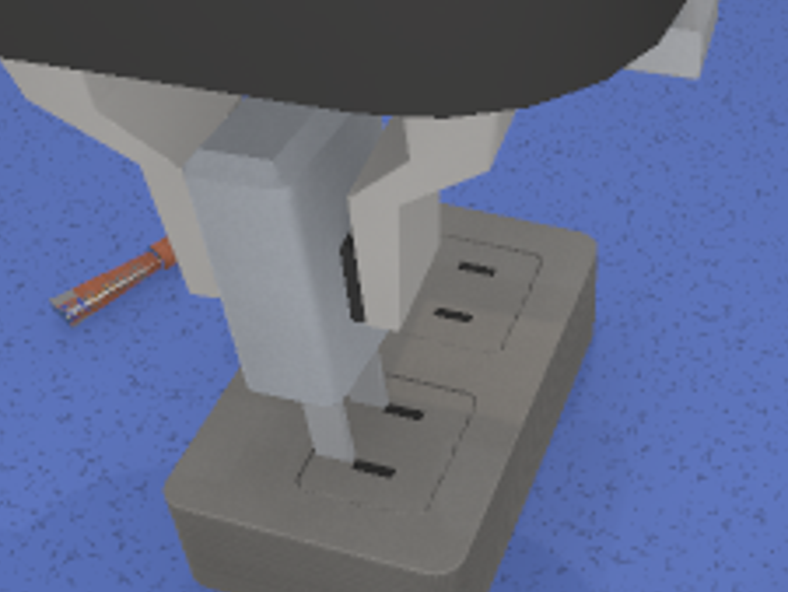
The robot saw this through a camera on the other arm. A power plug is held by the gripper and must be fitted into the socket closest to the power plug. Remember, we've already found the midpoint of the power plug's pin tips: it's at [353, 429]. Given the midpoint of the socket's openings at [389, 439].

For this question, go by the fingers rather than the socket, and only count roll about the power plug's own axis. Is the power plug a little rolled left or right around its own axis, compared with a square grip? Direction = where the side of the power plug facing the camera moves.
left
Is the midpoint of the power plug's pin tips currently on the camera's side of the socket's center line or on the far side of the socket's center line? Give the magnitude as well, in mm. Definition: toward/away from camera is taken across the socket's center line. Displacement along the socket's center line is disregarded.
far side, 2.1 mm
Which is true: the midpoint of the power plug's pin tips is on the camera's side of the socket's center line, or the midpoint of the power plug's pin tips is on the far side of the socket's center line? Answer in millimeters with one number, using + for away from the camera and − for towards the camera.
2.1
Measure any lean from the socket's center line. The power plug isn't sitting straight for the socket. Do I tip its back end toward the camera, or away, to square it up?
Toward
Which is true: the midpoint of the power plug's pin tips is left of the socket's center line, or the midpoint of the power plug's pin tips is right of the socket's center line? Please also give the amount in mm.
left, 5.4 mm
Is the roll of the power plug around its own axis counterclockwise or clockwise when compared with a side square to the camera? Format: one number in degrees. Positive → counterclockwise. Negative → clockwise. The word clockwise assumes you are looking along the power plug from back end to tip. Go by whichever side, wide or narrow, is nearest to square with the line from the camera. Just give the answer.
-34.6
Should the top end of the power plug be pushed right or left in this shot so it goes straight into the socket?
Right.
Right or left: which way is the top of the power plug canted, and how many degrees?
Left, 2.7 degrees
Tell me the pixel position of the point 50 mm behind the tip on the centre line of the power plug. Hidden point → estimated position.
[293, 168]
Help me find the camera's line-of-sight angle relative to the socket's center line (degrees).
40.6°
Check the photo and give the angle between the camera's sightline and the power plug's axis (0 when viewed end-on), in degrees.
46.4°
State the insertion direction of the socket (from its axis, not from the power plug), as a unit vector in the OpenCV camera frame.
[-0.01, 0.67, 0.74]
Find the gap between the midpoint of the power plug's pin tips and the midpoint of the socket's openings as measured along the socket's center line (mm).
1.5 mm
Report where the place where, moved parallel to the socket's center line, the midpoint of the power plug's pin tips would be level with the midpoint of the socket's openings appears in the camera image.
[354, 435]
